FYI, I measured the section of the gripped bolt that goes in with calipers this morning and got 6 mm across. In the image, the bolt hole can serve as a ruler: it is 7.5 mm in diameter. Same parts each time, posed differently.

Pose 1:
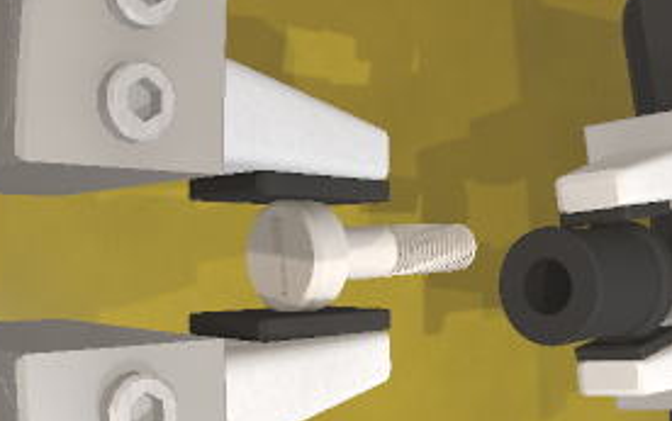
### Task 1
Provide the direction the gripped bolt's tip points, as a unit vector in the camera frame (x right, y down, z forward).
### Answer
[0.65, -0.03, 0.76]
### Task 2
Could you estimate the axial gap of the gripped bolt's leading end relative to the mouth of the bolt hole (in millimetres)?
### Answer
10.2 mm

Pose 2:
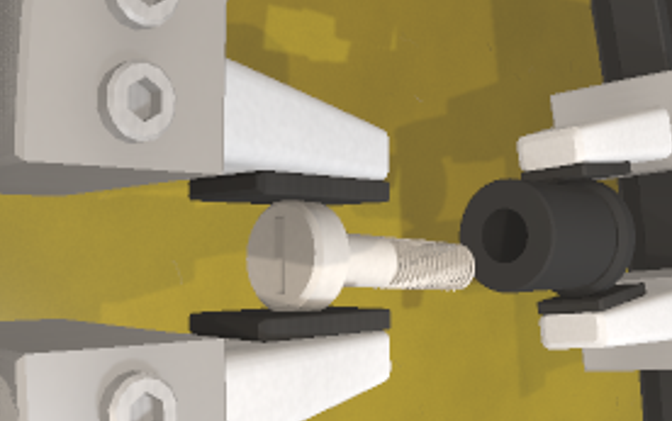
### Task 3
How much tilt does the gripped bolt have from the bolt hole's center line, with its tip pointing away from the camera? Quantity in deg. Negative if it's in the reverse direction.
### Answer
0.0
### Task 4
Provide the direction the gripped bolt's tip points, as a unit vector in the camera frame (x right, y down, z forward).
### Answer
[0.65, 0.06, 0.76]
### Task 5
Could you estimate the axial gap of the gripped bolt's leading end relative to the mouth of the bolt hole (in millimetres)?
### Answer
10.9 mm

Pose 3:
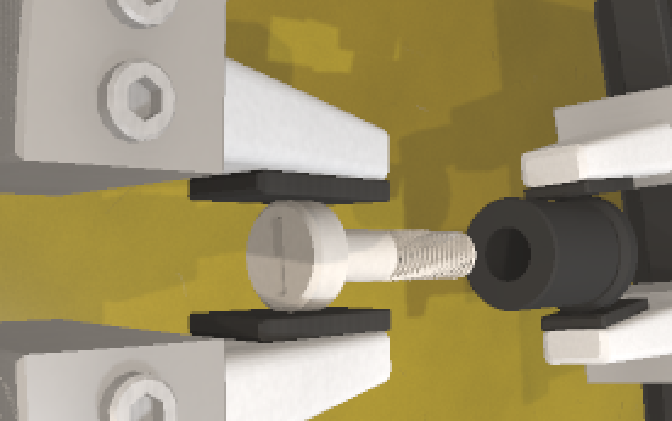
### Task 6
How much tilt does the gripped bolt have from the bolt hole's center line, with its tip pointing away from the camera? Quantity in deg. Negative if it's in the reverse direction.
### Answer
0.0
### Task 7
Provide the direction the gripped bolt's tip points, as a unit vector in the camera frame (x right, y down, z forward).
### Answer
[0.65, 0.01, 0.76]
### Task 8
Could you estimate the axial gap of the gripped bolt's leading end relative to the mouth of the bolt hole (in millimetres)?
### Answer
11.5 mm

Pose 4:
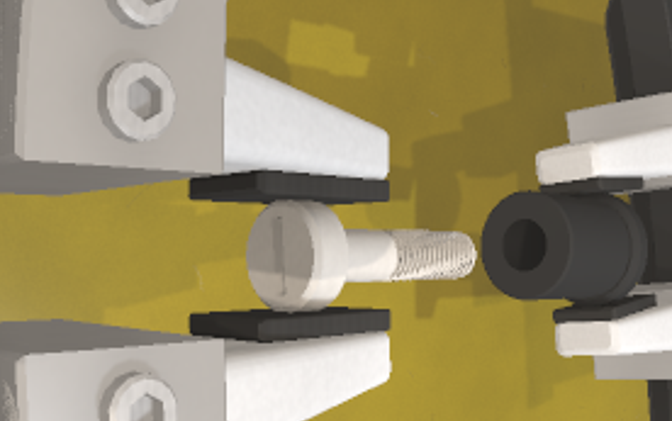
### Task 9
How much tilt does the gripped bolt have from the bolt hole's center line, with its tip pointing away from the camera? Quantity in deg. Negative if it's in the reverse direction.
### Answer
0.0
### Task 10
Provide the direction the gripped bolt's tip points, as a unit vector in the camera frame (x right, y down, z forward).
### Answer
[0.65, 0.01, 0.76]
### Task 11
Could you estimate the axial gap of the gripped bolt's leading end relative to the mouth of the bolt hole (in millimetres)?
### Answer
16.8 mm

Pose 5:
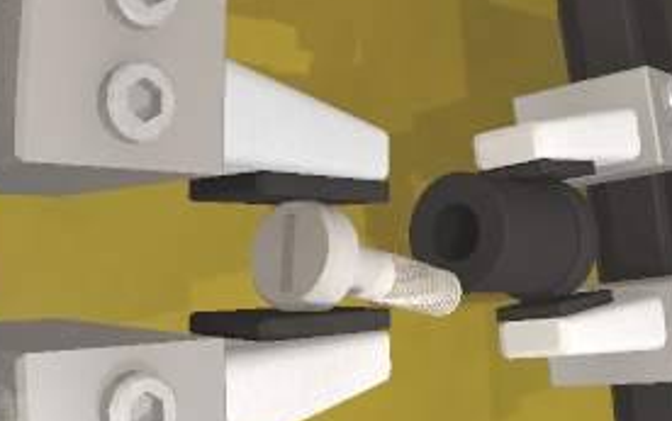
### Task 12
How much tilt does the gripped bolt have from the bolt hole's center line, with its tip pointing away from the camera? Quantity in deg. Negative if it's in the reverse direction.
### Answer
5.1
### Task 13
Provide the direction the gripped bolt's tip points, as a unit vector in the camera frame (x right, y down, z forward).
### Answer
[0.55, 0.18, 0.81]
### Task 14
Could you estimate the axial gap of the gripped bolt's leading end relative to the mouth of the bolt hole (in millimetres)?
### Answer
1.3 mm
